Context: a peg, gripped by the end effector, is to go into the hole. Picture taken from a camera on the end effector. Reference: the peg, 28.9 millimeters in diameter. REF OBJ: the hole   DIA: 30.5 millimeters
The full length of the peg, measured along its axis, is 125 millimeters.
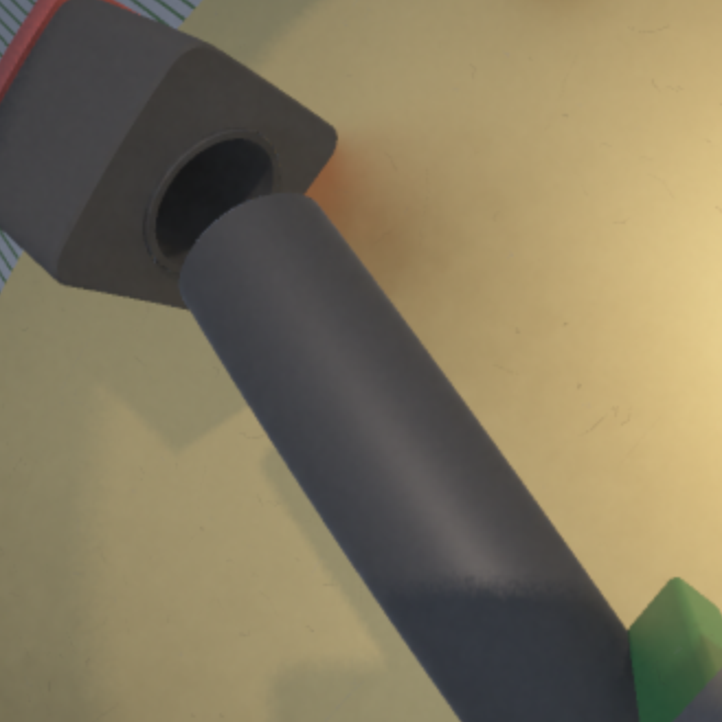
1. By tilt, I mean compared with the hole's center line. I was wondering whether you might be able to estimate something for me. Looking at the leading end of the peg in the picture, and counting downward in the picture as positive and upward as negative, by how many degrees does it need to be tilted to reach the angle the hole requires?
+15°

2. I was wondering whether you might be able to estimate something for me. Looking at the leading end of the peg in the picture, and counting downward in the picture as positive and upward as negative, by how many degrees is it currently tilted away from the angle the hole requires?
-15°

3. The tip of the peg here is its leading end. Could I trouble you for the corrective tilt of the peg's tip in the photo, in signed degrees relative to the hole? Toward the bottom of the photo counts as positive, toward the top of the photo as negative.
+15°

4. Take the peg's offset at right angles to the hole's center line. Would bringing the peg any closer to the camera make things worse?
Yes

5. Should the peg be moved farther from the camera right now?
Yes
